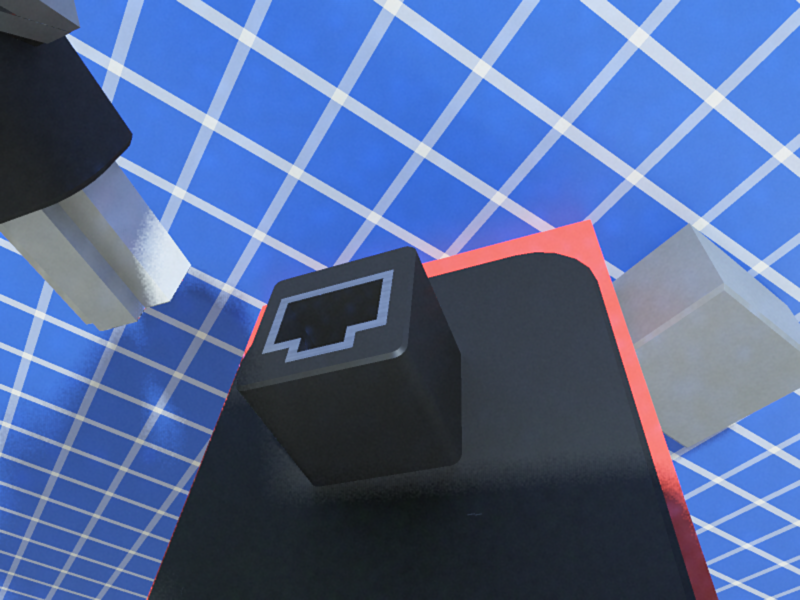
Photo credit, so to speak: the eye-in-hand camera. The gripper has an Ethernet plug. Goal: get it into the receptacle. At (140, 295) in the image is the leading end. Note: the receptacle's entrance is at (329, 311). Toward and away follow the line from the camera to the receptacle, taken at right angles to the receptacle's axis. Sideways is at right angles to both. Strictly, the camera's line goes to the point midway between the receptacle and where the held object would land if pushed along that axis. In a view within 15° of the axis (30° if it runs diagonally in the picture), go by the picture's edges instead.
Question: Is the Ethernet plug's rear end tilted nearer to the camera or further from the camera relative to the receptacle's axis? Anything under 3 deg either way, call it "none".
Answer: none
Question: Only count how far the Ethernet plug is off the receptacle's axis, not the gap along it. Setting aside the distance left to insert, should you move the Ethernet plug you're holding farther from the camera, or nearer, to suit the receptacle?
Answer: Nearer
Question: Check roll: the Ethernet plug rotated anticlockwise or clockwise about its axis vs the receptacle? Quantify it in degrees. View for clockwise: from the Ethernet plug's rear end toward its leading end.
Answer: 0.0 deg
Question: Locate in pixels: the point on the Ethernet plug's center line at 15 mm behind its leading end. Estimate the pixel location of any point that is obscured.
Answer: (49, 185)
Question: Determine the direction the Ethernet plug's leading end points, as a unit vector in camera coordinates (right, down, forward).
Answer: [0.36, 0.74, 0.57]
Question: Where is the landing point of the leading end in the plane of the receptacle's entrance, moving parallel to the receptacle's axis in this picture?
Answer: (173, 335)
